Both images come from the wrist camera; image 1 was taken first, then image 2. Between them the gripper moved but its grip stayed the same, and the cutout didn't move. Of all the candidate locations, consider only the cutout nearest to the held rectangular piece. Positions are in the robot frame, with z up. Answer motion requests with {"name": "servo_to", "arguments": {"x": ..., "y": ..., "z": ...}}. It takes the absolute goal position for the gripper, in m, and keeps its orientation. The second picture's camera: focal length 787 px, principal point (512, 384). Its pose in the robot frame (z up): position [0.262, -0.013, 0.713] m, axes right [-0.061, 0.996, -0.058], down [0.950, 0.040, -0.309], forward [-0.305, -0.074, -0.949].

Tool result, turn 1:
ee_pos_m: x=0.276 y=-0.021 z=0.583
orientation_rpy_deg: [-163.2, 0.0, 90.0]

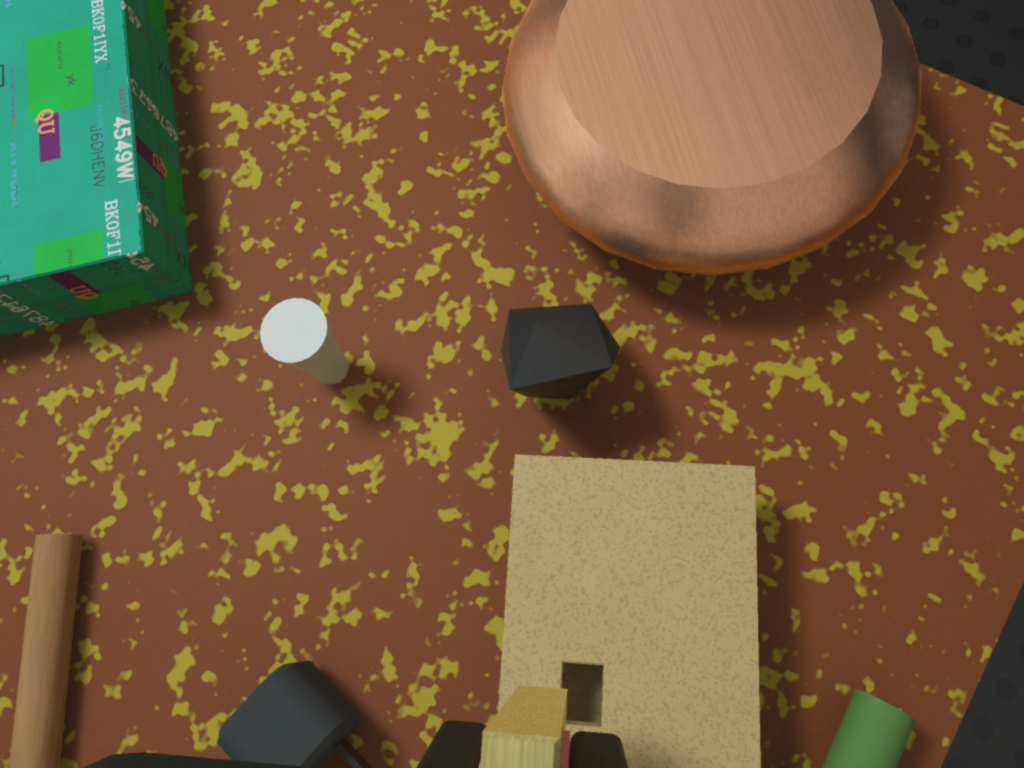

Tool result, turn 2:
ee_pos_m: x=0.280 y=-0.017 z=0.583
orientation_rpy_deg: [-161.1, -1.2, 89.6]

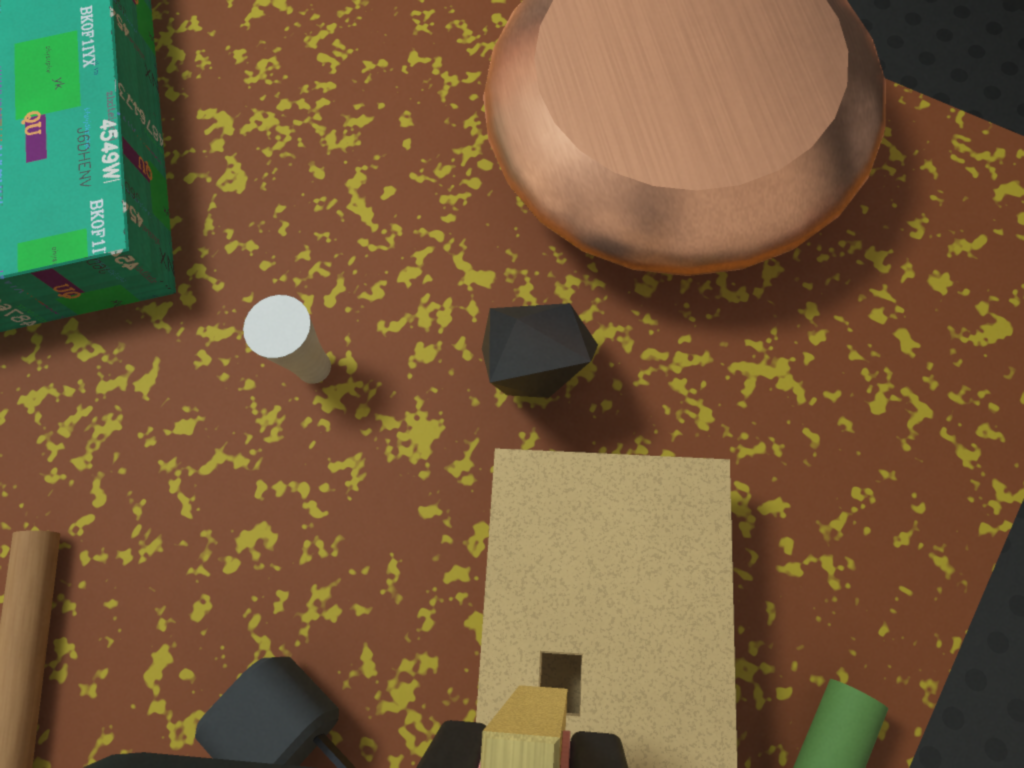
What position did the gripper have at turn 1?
x=0.276 y=-0.021 z=0.583
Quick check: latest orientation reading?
[-161.1, -1.2, 89.6]
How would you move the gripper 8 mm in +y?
{"name": "servo_to", "arguments": {"x": 0.280, "y": -0.009, "z": 0.583}}
